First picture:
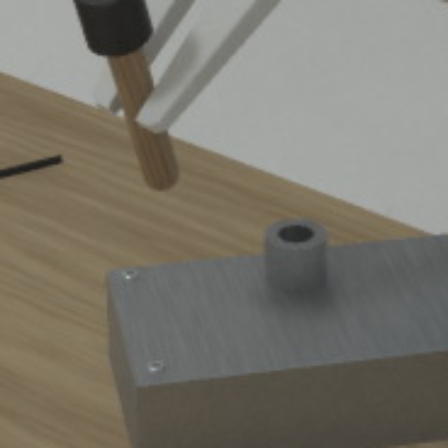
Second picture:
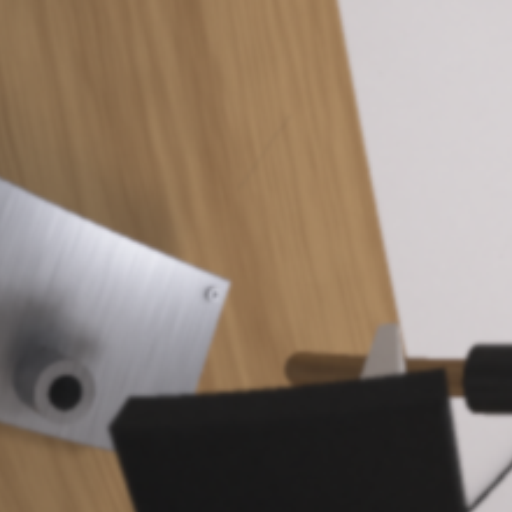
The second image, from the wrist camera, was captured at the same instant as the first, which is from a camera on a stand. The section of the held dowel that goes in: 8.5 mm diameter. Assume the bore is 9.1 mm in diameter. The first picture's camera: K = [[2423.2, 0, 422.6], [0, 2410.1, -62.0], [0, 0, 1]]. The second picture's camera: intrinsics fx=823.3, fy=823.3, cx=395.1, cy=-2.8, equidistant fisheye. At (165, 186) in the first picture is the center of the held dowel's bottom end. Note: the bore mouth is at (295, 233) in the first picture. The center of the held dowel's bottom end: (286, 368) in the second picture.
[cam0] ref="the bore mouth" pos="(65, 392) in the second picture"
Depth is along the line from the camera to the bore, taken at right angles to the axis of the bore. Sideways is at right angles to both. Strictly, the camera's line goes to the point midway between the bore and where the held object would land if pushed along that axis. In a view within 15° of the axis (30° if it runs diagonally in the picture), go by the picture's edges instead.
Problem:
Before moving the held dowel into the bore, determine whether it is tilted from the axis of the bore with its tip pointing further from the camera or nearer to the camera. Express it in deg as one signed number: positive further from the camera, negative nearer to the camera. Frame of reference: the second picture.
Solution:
-12
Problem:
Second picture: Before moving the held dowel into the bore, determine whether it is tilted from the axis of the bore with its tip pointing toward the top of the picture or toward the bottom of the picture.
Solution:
down
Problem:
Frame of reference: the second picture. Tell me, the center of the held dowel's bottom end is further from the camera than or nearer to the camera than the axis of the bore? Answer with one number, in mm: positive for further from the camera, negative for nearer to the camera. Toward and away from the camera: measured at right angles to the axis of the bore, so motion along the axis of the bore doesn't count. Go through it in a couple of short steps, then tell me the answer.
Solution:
The second picture: tip at (286, 368), bore at (65, 392)
The first picture: tip at (165, 186), bore at (295, 233)
Let g be the gap along the axis, d the offset away from the second picture's camera, and s the offset downward in the second picture
s ≈ -26.3 mm
In the second picture it looks 40.4 mm out along the axis: 0.52 g + 0.85 d + 0.11 s = 40.4
In the first picture it looks 11.4 mm out along the axis: 0.87 g - 0.05 d + 0.48 s = 11.4
Solving: g = 29.5 mm, d = 32.9 mm
Answer: 32.9
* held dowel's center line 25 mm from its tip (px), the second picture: (386, 375)
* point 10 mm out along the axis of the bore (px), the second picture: (86, 405)
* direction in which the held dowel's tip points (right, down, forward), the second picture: [-0.91, 0.14, 0.39]
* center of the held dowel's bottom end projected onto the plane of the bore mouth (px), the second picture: (210, 343)
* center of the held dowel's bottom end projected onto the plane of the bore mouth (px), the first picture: (167, 294)
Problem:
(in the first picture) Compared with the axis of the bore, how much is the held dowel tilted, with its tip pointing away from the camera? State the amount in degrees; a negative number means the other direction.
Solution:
13
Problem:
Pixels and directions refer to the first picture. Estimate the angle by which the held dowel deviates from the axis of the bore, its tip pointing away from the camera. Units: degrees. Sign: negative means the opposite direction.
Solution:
13
